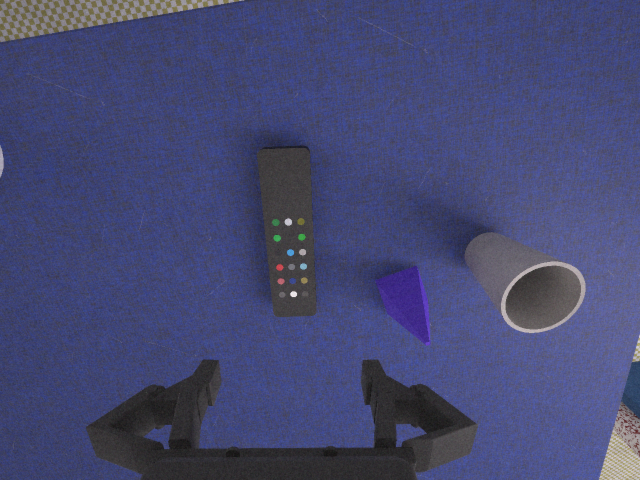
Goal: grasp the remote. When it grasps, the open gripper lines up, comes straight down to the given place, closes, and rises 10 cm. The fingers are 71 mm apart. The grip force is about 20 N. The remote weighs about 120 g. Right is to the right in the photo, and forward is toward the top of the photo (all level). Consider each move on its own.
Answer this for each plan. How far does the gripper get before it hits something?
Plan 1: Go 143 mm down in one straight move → All the way
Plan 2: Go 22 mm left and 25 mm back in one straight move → All the way
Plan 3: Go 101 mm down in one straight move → All the way
